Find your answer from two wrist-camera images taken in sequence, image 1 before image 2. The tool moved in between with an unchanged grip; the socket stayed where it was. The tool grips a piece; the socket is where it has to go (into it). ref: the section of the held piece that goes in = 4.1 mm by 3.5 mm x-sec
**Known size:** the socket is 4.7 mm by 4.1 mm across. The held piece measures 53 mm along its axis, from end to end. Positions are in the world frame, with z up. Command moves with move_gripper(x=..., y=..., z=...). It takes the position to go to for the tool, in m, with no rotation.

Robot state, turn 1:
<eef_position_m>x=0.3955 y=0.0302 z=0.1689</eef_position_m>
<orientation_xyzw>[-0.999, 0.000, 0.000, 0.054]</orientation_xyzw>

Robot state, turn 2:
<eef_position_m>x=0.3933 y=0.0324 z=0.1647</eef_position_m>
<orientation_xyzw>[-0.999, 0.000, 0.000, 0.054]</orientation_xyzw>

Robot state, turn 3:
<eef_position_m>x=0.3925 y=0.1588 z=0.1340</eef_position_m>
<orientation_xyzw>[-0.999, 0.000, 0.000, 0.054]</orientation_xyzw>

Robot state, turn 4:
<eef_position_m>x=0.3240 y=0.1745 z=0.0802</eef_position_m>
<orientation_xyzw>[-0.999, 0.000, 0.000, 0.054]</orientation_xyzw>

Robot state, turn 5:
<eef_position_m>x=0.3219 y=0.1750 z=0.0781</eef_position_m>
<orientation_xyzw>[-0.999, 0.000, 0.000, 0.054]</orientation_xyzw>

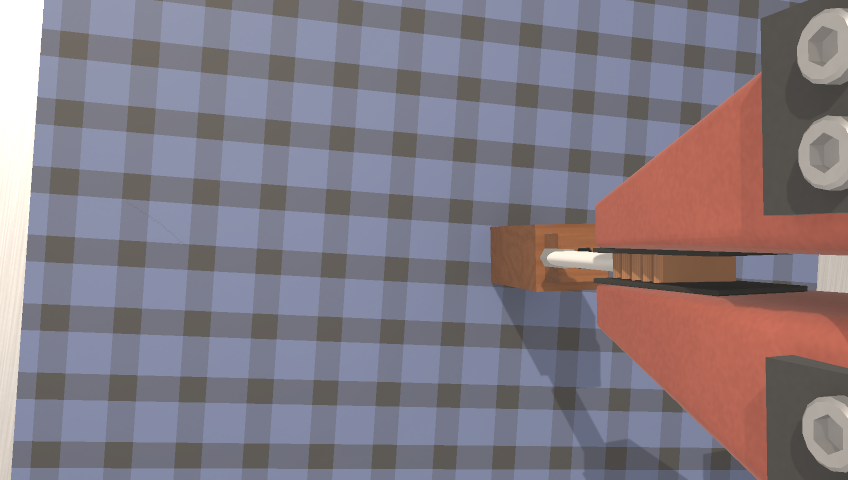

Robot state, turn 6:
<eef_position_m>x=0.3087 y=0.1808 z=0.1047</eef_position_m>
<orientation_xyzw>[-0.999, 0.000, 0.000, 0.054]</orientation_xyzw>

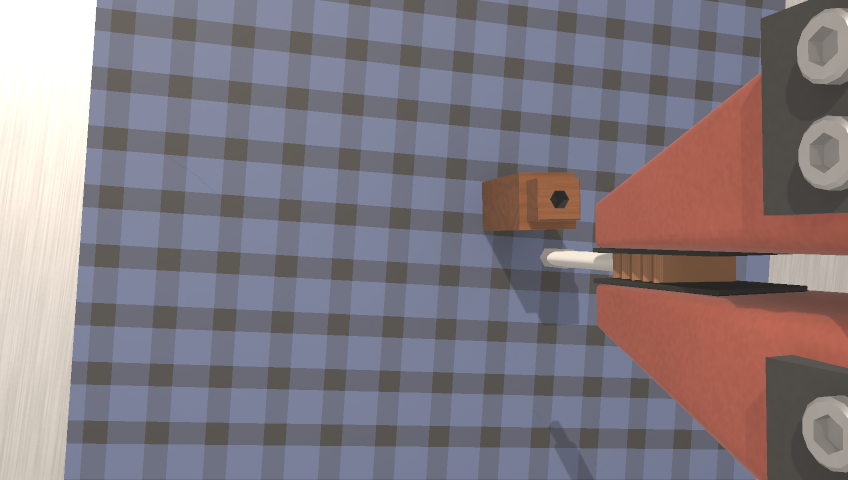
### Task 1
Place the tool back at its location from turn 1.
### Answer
move_gripper(x=0.3955, y=0.0302, z=0.1689)
